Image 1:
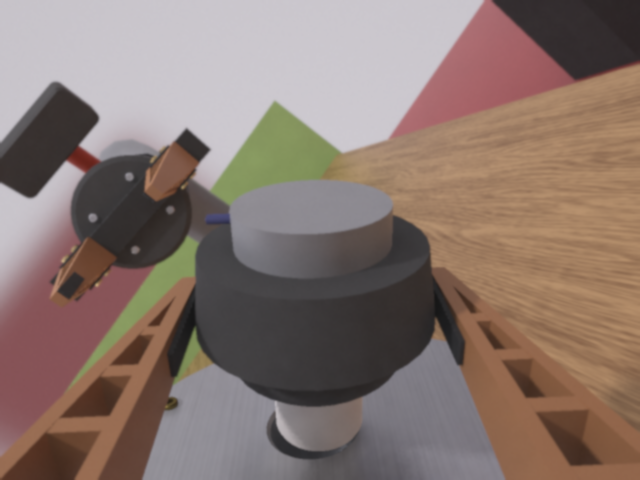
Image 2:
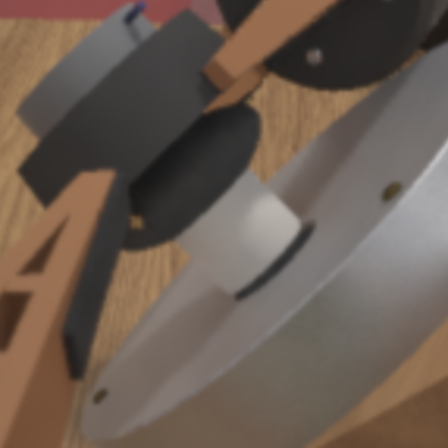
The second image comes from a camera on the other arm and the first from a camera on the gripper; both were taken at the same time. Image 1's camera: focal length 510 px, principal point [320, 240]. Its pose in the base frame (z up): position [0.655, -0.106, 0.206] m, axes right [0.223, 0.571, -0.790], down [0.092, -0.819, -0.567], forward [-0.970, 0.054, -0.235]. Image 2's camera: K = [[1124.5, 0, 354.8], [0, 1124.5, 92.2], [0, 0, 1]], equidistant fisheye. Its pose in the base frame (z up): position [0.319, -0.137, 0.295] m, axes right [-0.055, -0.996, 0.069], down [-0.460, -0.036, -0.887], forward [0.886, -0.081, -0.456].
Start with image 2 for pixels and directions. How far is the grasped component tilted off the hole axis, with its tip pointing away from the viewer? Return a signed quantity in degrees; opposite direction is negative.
-3
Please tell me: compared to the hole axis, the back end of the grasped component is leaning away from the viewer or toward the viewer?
Away
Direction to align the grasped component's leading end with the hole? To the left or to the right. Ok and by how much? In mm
Right, 1 mm
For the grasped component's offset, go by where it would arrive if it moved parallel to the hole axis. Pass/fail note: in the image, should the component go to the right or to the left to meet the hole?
To the right
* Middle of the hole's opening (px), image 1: [312, 424]
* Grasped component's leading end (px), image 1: [319, 419]
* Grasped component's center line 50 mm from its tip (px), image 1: [313, 252]
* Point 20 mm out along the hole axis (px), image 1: [307, 361]
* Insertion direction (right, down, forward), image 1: [0.06, 0.93, 0.35]
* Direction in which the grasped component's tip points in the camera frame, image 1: [0.03, 0.92, 0.39]
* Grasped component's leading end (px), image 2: [265, 259]
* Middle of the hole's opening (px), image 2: [275, 259]
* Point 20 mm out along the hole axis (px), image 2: [212, 196]
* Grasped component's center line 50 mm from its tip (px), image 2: [110, 98]
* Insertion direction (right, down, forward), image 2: [0.68, 0.72, 0.14]
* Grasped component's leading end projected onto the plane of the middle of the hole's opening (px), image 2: [269, 263]
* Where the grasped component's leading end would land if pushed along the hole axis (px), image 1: [319, 424]
